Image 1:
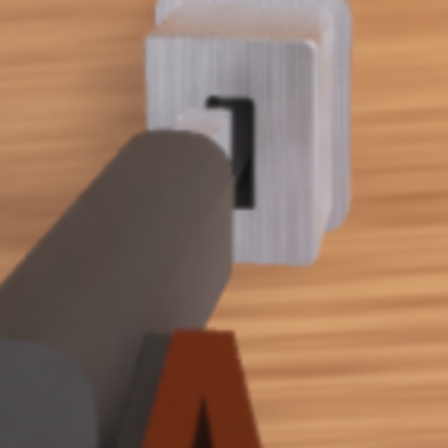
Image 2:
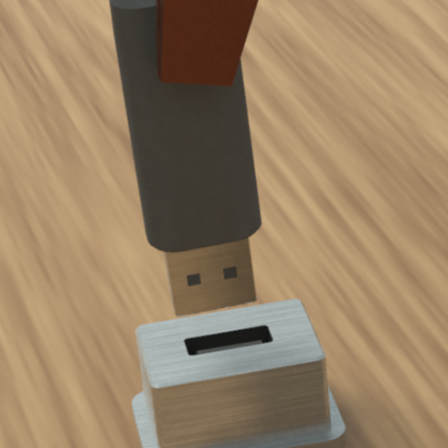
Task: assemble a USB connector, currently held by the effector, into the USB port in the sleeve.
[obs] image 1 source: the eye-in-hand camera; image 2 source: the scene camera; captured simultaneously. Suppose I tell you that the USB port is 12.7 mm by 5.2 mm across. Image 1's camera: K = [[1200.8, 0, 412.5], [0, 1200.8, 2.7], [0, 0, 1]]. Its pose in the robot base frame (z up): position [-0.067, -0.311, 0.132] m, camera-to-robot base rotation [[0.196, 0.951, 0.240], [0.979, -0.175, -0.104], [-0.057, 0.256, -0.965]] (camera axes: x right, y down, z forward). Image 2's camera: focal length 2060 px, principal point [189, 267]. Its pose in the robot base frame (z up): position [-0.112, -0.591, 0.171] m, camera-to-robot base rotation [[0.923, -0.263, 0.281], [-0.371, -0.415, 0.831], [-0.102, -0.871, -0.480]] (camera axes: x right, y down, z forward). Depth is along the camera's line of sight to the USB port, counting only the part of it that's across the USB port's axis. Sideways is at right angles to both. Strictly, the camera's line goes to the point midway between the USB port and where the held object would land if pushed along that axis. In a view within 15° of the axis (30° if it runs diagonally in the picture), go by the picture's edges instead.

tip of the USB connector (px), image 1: [208, 166]
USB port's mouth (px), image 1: [230, 153]
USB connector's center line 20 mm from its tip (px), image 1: [151, 252]
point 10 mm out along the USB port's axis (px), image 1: [210, 192]
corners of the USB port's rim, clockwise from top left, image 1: [205, 95], [255, 97], [256, 210], [207, 208]
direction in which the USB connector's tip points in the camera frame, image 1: [0.07, -0.23, 0.97]
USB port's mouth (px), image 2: [228, 340]
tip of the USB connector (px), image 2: [214, 302]
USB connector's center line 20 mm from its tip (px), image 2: [196, 181]
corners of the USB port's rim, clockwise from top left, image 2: [183, 338], [267, 324], [274, 341], [188, 356]
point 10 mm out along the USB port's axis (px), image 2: [221, 281]
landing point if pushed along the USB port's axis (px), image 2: [219, 344]
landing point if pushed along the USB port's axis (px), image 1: [223, 140]

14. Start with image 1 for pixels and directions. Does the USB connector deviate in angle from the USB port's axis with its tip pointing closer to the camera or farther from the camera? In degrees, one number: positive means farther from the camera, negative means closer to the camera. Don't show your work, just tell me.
1

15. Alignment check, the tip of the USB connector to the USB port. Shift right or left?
right

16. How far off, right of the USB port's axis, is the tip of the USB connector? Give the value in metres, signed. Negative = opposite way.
-0.001

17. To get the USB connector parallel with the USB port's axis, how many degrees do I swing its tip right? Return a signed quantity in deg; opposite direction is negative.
-2

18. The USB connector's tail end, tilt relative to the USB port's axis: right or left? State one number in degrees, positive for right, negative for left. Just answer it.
-2

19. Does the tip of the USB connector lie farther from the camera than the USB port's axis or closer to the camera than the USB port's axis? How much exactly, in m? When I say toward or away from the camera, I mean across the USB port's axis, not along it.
0.001 m closer

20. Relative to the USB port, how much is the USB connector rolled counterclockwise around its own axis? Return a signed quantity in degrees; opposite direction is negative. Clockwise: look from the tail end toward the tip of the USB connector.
-1

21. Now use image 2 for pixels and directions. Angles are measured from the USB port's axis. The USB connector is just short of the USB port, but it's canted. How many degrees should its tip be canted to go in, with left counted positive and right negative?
+2°
